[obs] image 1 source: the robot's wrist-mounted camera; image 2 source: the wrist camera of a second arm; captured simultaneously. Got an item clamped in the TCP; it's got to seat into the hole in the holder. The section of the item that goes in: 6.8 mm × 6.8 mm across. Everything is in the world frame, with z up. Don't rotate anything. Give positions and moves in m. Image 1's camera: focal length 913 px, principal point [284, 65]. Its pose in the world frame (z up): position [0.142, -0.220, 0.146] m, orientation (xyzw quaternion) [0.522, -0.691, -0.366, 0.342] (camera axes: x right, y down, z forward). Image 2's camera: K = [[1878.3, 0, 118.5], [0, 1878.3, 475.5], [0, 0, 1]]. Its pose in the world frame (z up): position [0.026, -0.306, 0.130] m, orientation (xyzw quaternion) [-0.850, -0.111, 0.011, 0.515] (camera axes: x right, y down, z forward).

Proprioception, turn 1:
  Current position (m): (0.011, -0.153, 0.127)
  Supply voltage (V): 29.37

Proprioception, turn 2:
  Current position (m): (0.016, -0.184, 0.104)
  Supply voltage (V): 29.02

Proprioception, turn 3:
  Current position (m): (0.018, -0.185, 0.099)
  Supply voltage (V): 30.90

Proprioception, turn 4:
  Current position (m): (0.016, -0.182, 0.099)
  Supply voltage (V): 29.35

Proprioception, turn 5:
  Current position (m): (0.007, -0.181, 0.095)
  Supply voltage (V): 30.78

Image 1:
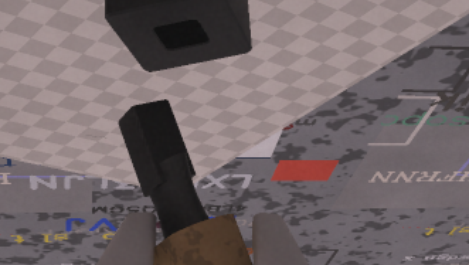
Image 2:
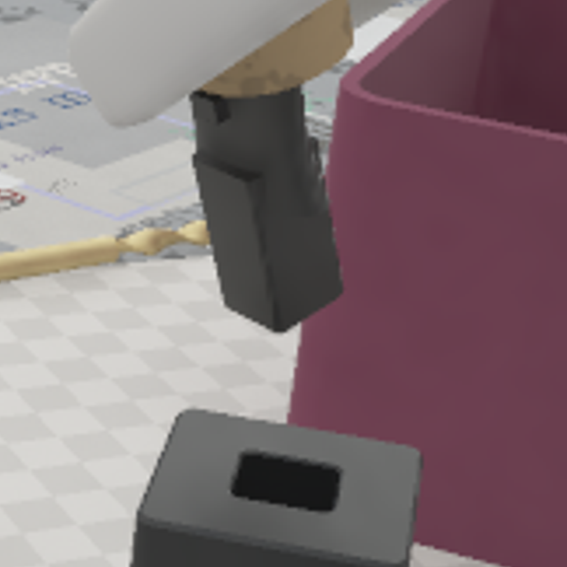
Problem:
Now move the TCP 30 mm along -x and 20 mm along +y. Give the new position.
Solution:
(-0.023, -0.161, 0.095)

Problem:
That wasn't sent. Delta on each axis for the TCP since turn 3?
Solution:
(-0.011, 0.004, -0.004)

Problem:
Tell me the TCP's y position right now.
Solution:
-0.181
